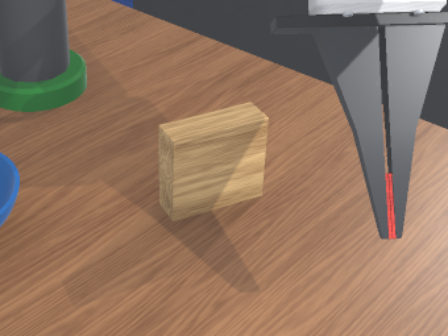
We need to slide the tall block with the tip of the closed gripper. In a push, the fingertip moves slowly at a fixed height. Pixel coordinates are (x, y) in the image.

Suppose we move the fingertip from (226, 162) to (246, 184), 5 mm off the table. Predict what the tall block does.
It slides, and turns clockwise by about 20° (seen from above).
